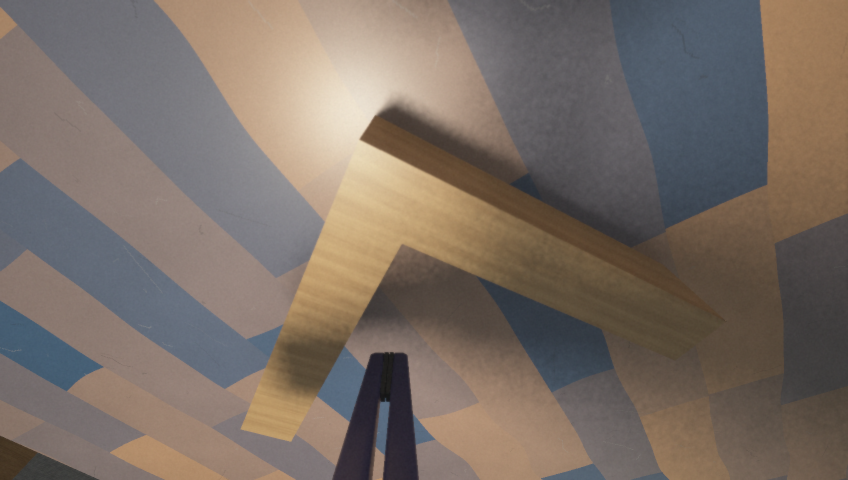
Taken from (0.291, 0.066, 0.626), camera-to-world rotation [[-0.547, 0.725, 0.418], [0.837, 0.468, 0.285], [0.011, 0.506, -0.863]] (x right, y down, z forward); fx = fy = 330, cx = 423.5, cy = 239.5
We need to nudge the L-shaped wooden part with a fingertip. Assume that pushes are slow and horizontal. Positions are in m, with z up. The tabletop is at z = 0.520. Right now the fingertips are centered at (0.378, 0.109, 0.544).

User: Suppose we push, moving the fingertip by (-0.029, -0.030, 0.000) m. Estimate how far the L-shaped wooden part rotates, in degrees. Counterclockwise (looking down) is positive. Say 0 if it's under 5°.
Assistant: -15
